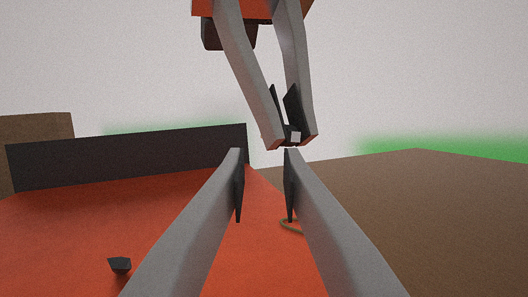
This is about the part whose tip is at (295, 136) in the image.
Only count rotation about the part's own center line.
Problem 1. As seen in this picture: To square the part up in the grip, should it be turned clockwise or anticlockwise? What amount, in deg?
10° anticlockwise
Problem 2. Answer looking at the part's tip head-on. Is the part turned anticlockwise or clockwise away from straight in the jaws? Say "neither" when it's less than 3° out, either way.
clockwise
